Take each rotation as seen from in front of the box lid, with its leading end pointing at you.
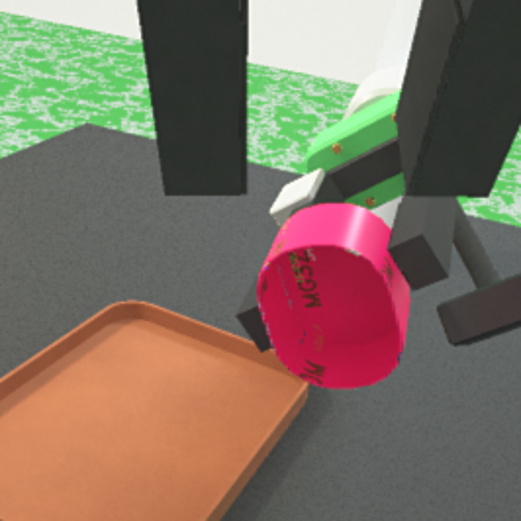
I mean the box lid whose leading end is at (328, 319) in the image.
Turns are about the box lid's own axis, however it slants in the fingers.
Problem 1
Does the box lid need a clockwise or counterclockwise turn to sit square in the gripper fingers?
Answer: counterclockwise
